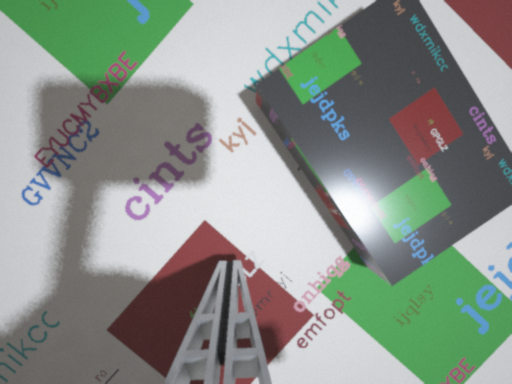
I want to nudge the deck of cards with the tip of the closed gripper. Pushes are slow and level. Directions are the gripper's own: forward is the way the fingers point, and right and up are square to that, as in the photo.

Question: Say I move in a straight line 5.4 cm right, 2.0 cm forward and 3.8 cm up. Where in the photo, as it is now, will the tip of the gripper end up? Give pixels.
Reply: (348, 170)

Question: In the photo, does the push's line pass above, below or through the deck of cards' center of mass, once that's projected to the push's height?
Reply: Through it

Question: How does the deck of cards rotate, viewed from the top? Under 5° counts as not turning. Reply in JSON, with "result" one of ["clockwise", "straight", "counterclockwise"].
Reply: {"result": "straight"}
